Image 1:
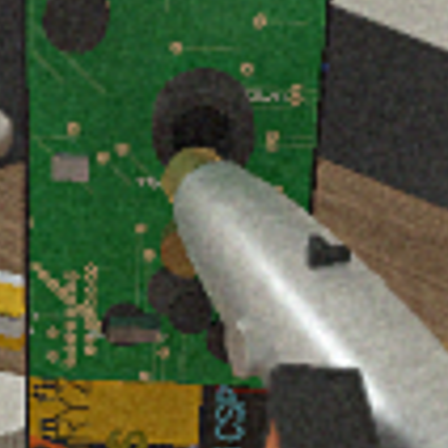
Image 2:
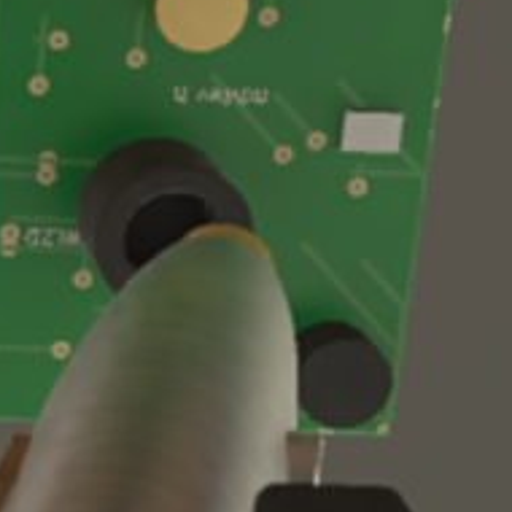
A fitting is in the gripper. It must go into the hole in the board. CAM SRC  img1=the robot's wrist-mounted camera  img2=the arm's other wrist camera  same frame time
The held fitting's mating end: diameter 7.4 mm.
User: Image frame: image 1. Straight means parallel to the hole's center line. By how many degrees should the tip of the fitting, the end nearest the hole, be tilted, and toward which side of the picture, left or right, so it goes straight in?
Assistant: 20° to the right

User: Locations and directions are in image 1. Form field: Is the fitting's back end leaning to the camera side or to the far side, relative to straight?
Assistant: The back end leans 2° to the far side.

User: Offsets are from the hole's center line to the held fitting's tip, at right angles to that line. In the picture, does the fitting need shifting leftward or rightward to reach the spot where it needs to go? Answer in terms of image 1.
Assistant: It needs shifting rightward.

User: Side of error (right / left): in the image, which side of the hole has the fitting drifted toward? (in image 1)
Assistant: Left

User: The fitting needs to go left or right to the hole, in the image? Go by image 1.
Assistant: Right

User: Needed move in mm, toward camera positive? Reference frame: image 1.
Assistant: 1 mm

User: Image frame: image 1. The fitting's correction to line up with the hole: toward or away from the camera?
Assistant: Toward
